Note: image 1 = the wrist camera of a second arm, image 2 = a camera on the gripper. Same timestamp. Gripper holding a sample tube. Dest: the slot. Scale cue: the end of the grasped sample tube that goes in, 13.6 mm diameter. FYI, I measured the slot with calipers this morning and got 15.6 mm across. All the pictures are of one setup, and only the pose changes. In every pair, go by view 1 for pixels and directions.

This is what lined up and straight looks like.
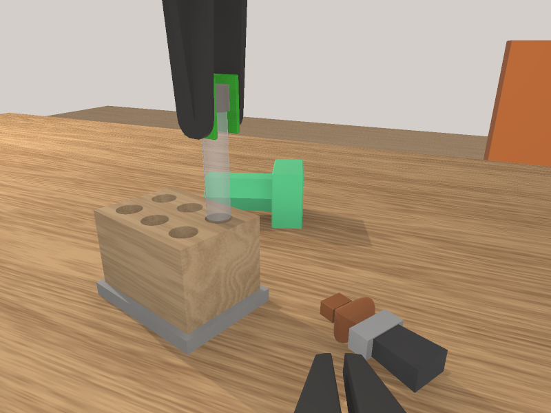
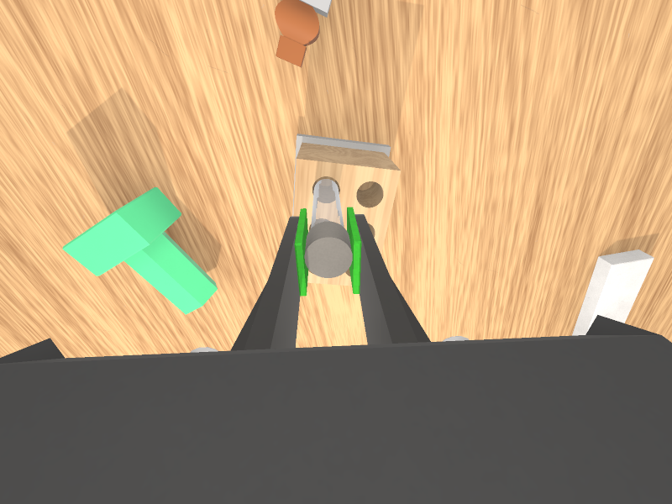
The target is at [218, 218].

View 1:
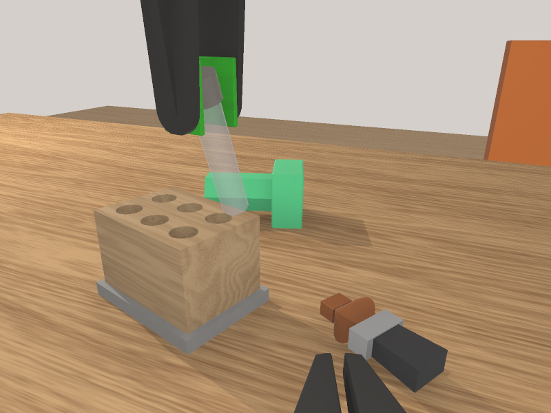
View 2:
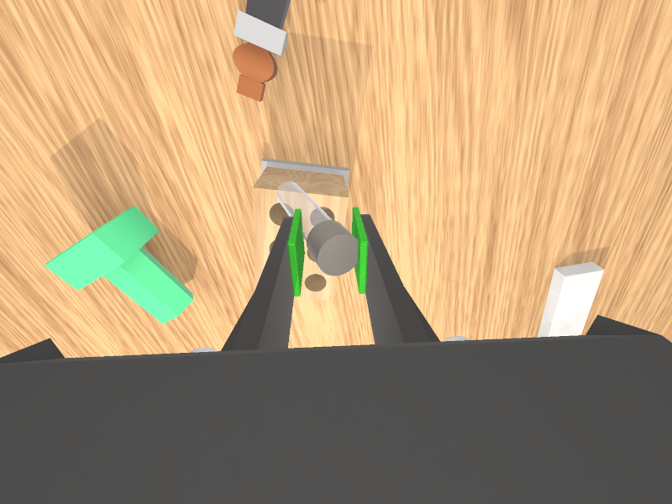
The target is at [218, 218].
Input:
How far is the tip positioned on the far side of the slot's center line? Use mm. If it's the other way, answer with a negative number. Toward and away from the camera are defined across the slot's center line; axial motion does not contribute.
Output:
-16.5
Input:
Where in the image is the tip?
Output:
[235, 208]
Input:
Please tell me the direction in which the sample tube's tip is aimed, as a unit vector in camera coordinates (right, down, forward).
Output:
[0.17, 0.77, 0.62]

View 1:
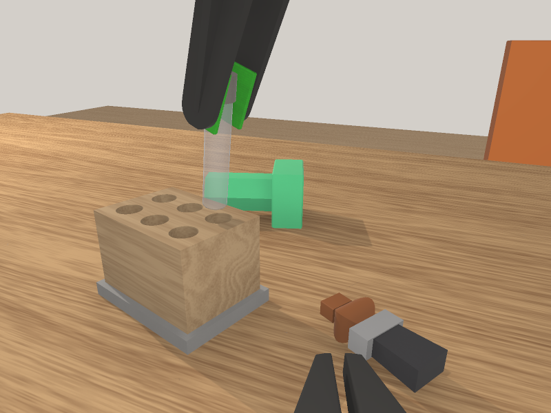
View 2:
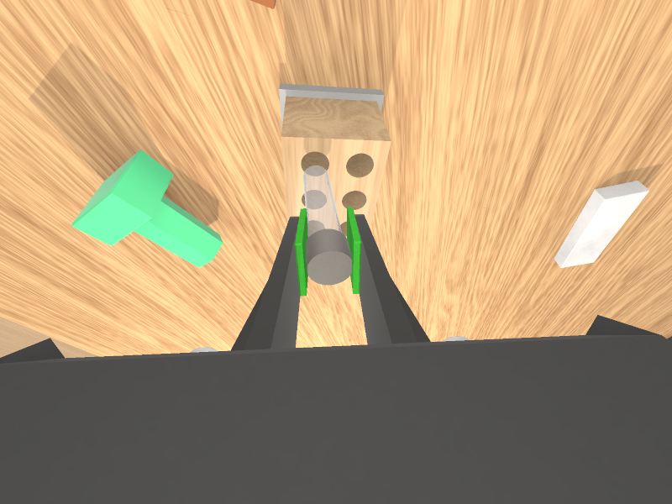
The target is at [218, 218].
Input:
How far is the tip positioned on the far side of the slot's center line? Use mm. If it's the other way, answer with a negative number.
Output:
1.7
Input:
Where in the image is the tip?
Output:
[214, 204]
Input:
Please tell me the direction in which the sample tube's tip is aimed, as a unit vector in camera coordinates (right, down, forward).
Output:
[-0.11, 0.86, 0.50]

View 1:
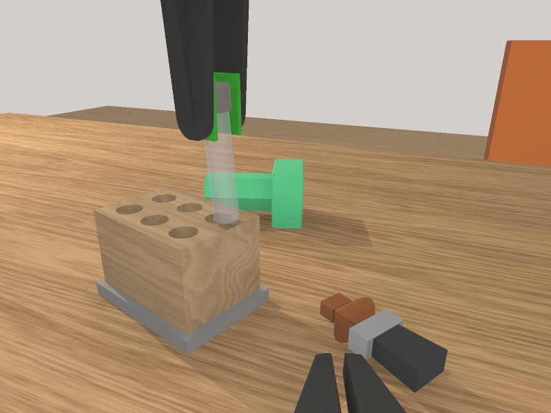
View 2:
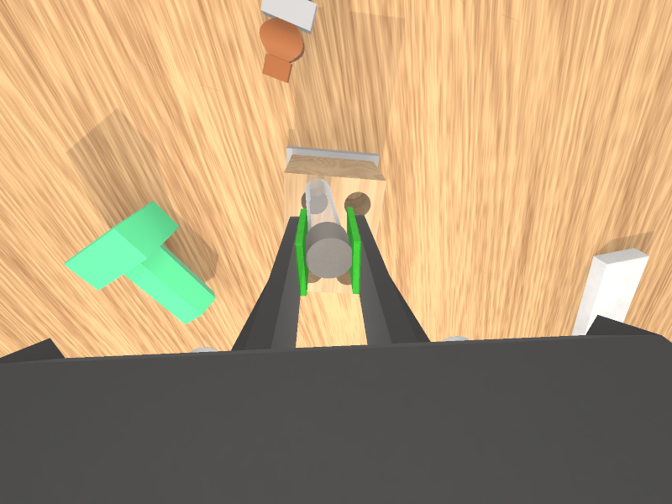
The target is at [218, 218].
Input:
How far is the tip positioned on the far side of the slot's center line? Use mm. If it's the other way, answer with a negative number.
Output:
-6.6
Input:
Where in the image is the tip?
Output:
[226, 219]
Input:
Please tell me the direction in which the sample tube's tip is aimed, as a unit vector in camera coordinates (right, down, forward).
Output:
[0.05, 0.91, 0.41]

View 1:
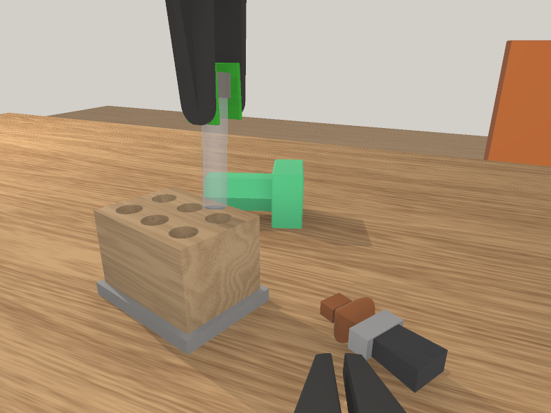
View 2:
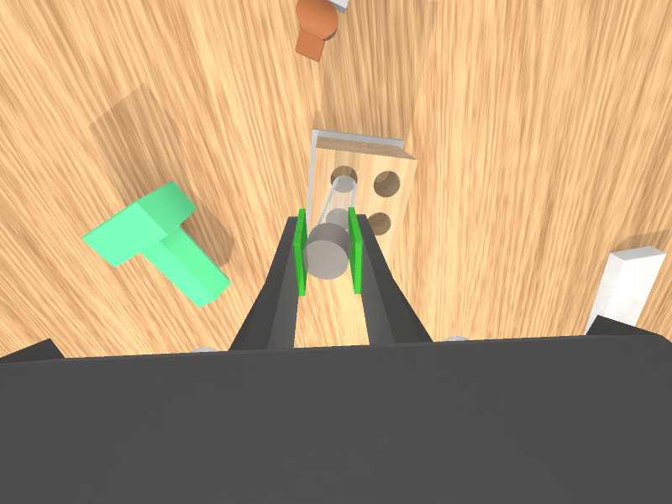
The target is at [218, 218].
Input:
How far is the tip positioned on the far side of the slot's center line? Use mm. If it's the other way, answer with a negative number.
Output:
1.6
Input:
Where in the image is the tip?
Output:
[214, 207]
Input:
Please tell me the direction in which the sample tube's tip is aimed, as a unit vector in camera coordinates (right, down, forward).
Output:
[-0.03, 0.98, 0.21]

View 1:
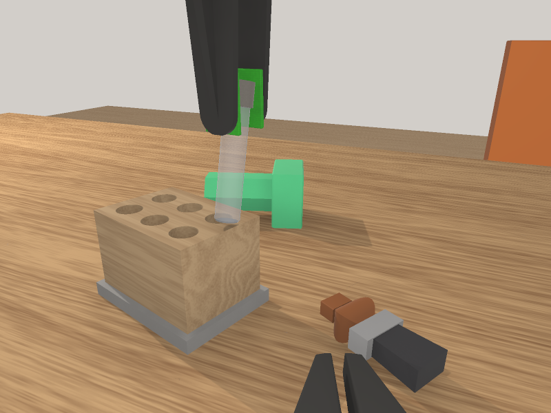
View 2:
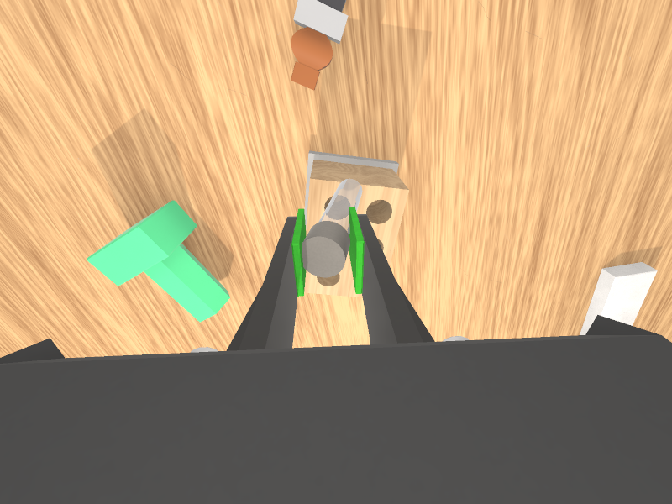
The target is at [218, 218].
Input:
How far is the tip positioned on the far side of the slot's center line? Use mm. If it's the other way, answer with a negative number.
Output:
-12.8
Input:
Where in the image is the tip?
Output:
[227, 220]
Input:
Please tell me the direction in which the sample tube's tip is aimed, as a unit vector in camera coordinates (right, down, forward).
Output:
[-0.11, 0.97, 0.20]
